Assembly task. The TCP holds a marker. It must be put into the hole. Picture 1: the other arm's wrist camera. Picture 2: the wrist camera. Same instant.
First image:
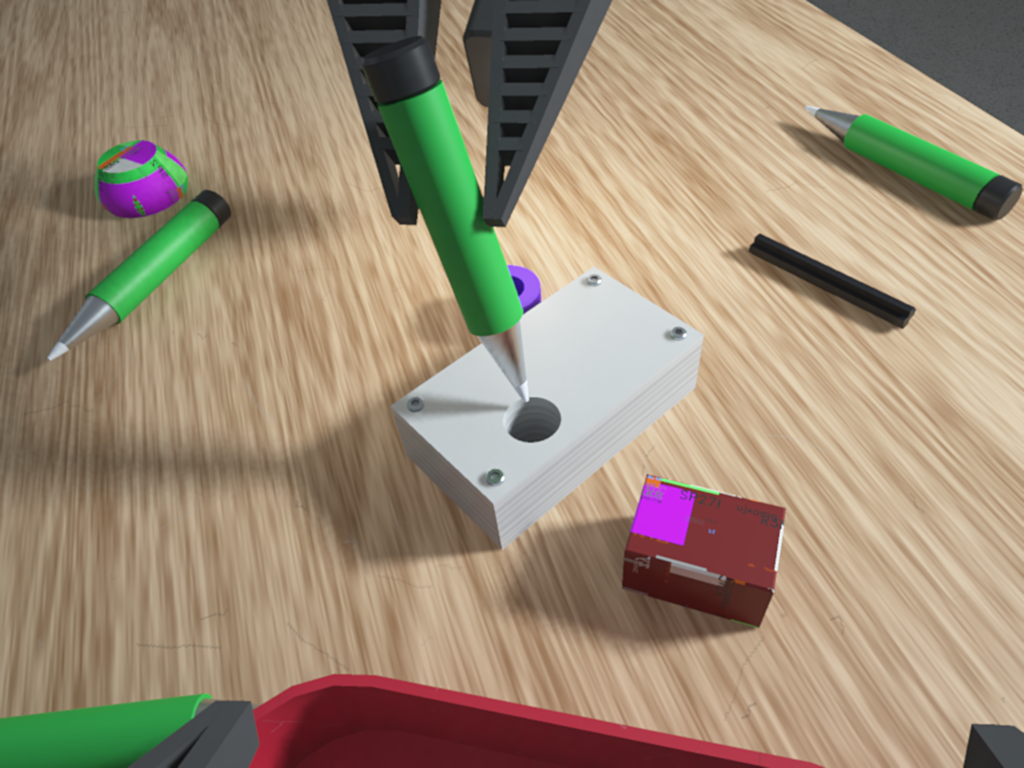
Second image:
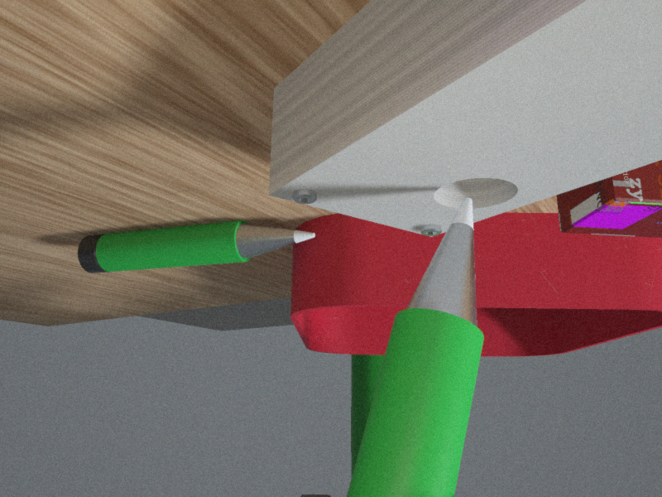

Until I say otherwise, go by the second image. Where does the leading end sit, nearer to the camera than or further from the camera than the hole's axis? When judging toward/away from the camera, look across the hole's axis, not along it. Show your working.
The second image: leading end at (468, 199), hole at (475, 194)
The first image: leading end at (525, 400), hole at (532, 419)
Let g be the gap along the axis, d the offset away from the second image's camera, and s the offset to the right in the second image
s ≈ -1.5 mm
In the second image it looks 1.0 mm out along the axis: 0.93 g + 0.36 d = 1.0
In the first image it looks 5.6 mm out along the axis: 0.62 g - 0.78 d - 0.03 s = 5.6
Solving: g = 2.9 mm, d = -4.8 mm
=> nearer
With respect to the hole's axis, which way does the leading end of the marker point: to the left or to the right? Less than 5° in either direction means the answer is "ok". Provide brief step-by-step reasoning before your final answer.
Leading end at (468, 199)
50 mm back along its center line: (409, 456)
If it were straight, that would be at (482, 471)
The difference has a component of 68.5 px to the left
At about 6.18 px/mm, that's 68.5 / 6.18 = 11.1 mm
Its rear end leans asin(11.1 / 50) = 13° that way, so its leading end points to the right
=> right
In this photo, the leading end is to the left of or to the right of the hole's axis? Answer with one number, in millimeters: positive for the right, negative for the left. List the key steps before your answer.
Leading end at (468, 199), hole at (475, 194)
Gap along the axis ≈ 2.9 mm
Pushed straight in, it lands at (467, 186)
Its miss has a component of 7.5 px to the left
Scale that way ≈ 5.11 px/mm
Offset = 7.5 / 5.11 = 1.5 mm
=> -1.5
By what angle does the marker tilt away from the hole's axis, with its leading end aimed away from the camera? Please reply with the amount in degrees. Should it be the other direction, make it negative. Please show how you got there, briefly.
If it were straight, the marker would be seen about 69° from end-on
It's seen about 55° from end-on
Its rear end leans 69 - 55 = 14° nearer to the camera, so its leading end points further from the camera
=> 14
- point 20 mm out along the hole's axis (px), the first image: (527, 373)
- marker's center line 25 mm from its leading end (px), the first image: (498, 328)
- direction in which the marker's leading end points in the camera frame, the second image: [0.29, -0.85, 0.44]
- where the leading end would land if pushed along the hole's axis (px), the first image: (526, 406)
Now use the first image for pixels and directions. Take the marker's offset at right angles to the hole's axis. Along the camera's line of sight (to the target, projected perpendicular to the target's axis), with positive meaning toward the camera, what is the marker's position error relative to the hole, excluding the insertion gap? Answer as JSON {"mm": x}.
{"mm": -4.8}
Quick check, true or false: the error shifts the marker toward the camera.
False
